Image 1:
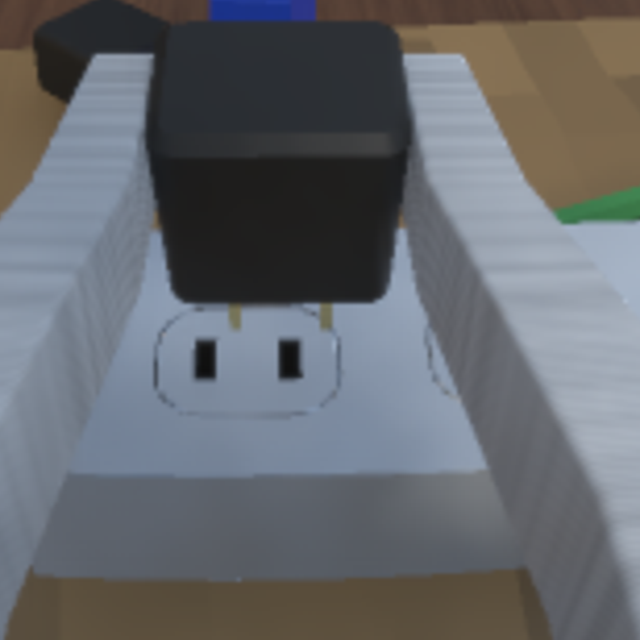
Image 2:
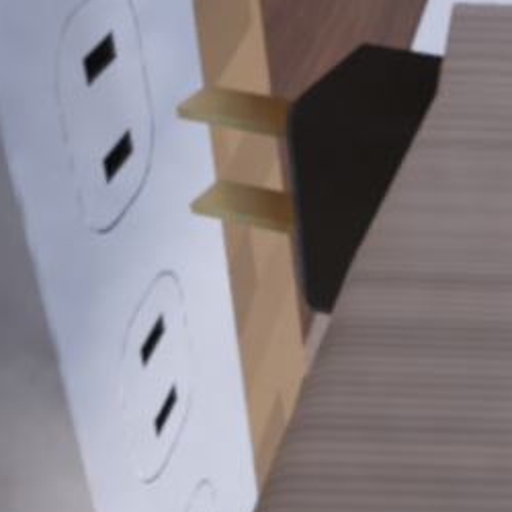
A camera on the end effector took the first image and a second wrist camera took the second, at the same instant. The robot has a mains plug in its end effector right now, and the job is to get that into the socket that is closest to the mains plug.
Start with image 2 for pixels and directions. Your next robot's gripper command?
Swing the mains plug's tail end 6° toward the top of the picture and 13° further from the camera, pivoting on its tip. Move the mains plug 4 mm toward the top of the picture and 3 mm nearer to the camera. Then slide it straight in.
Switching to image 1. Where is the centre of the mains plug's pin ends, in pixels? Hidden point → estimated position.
(280, 313)
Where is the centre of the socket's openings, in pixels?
(247, 359)
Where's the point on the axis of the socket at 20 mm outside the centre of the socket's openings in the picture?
(244, 261)
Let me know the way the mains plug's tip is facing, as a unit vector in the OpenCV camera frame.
[0.01, 0.66, 0.75]
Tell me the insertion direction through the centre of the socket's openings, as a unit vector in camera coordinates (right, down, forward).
[0.00, 0.82, 0.57]
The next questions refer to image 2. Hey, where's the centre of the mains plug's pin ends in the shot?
(196, 149)
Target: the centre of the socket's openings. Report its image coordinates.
(109, 108)
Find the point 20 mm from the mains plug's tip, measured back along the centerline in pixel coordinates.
(349, 179)
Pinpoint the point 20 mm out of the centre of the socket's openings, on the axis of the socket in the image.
(279, 119)
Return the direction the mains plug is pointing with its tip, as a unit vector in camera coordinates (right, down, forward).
[-0.95, -0.18, 0.25]
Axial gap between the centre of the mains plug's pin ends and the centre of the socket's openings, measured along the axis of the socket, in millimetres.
9 mm
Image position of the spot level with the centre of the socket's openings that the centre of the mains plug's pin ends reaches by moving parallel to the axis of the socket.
(117, 143)
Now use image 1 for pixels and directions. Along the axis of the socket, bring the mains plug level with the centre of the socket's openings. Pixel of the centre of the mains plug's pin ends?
(280, 357)
